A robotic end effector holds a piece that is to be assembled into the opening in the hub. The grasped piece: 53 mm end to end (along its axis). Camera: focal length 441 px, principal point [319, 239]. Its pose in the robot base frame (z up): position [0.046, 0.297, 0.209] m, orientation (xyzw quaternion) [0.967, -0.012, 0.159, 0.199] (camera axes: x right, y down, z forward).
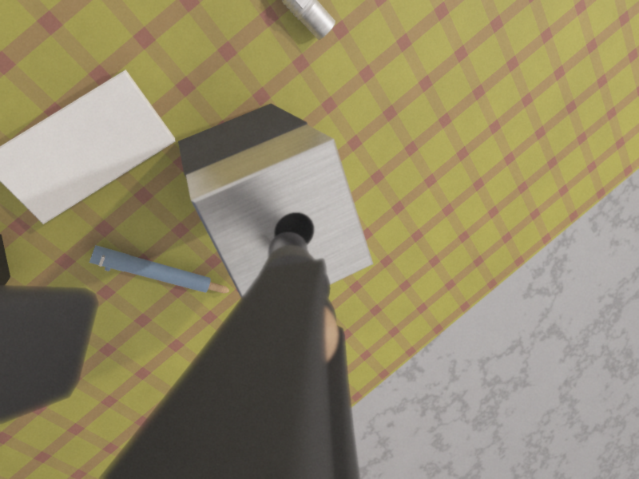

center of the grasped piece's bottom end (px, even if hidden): [288, 250]
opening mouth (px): [294, 231]
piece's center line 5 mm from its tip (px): [288, 256]
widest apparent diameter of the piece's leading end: 38 px
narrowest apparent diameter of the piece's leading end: 35 px
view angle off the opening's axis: 27°
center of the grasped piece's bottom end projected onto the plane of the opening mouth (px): [282, 241]
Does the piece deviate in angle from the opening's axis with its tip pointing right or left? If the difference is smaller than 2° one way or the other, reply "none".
right
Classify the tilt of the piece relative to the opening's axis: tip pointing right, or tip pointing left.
right
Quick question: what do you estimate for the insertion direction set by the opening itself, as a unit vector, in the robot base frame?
[0.00, 0.00, -1.00]
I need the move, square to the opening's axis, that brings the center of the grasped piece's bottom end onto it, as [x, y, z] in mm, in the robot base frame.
[3.7, 2.9, 0.0]
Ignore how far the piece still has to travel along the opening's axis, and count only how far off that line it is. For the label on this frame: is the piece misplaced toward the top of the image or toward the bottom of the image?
Bottom
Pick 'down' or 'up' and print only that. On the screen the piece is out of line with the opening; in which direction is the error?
down
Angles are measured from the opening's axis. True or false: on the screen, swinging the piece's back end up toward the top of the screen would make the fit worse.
True
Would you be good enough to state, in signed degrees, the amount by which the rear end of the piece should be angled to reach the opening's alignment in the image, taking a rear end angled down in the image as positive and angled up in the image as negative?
+6°
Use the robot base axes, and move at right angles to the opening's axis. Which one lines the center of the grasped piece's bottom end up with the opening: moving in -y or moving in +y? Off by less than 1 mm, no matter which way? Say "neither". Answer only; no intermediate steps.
+y
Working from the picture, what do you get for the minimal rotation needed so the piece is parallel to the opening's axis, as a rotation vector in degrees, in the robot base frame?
[5, 12, 0]
